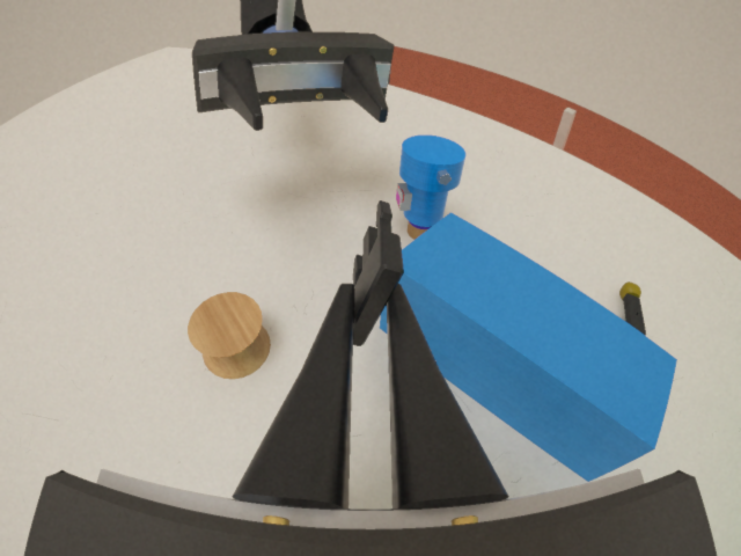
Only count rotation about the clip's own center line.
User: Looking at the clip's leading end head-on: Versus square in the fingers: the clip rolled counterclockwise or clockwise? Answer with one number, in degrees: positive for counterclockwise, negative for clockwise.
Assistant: +20
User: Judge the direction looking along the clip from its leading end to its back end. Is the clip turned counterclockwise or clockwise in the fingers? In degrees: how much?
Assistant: Counterclockwise, 20°
